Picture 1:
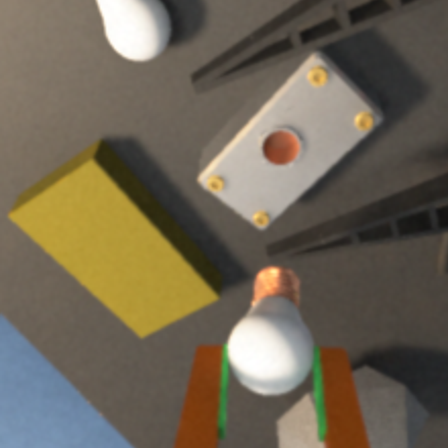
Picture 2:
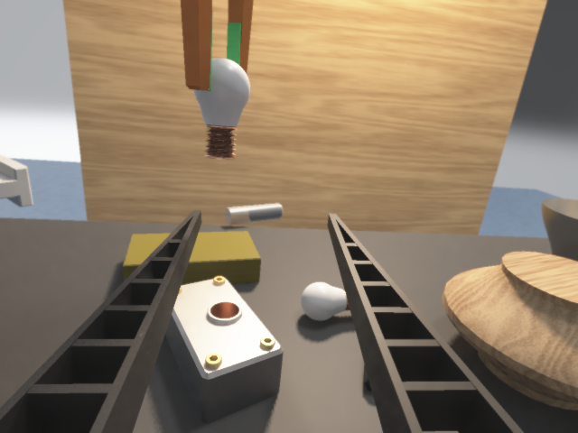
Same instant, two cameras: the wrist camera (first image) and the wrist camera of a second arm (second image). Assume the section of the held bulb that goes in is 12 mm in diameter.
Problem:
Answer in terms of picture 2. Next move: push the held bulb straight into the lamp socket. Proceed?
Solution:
Not yet. Swing the held bulb's rear end 5° closer to the camera, pivoting on its leading end. Move the held bulb 3.8 mm right and 3.9 mm closer to the camera. Then guide it straight in.
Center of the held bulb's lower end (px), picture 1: [277, 282]
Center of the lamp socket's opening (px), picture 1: [280, 148]
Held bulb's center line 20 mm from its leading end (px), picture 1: [272, 336]
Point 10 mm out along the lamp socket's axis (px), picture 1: [281, 162]
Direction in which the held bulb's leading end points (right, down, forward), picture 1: [0.08, -0.70, 0.71]
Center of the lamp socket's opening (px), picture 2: [225, 310]
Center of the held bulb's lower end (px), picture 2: [219, 157]
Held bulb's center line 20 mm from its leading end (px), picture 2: [221, 102]
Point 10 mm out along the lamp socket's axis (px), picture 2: [225, 290]
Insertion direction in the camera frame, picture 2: [-0.09, 0.94, 0.33]
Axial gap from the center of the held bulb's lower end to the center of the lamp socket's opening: 66.0 mm
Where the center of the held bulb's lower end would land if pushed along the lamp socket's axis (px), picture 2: [216, 305]
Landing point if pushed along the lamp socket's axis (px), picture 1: [274, 162]

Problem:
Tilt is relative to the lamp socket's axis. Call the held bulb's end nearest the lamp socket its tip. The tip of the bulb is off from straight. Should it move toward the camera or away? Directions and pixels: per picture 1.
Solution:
away

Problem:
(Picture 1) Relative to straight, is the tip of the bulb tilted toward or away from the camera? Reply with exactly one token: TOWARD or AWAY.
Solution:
TOWARD

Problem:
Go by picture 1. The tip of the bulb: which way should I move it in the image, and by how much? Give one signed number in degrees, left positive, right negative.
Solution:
5°

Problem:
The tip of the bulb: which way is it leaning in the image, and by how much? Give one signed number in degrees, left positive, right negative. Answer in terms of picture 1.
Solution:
-5°
